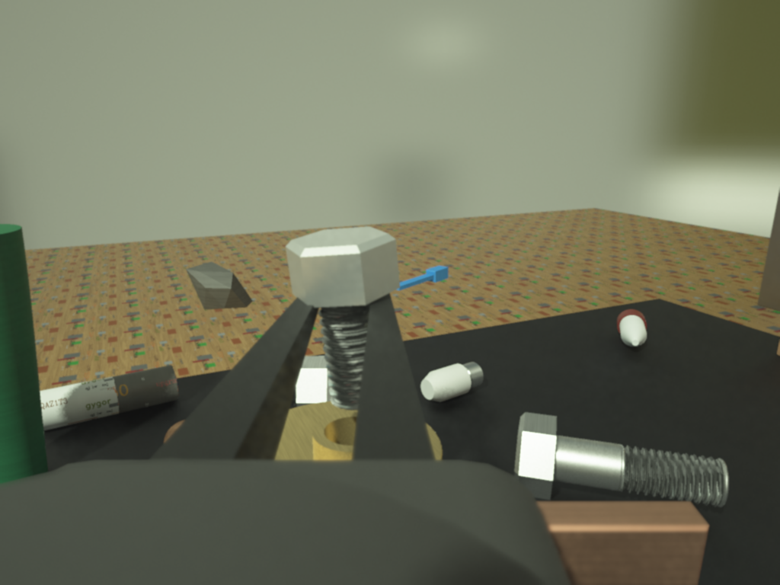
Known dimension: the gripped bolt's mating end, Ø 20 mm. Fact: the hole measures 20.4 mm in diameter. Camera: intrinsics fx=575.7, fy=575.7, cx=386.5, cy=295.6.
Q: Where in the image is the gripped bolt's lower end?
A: [358, 397]
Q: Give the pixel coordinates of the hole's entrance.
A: [352, 430]
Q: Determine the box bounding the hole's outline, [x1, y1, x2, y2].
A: [324, 416, 380, 445]
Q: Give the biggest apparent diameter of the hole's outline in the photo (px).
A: 57
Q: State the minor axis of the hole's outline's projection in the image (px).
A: 29
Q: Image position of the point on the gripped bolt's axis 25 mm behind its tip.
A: [350, 330]
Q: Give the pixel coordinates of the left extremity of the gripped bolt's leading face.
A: [332, 400]
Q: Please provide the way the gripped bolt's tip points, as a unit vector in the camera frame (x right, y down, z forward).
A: [0.09, 0.95, 0.31]
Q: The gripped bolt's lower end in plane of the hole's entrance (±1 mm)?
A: no
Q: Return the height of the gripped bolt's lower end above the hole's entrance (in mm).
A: 14
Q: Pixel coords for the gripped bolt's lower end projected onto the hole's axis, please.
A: [351, 394]
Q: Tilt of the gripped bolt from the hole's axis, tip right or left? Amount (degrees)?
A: 5° right
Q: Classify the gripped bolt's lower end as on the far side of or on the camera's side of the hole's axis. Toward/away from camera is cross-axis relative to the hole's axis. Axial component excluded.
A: camera's side
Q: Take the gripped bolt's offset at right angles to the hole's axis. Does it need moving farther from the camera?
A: Yes.
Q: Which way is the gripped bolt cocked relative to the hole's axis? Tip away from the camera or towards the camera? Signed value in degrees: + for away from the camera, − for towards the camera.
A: 1
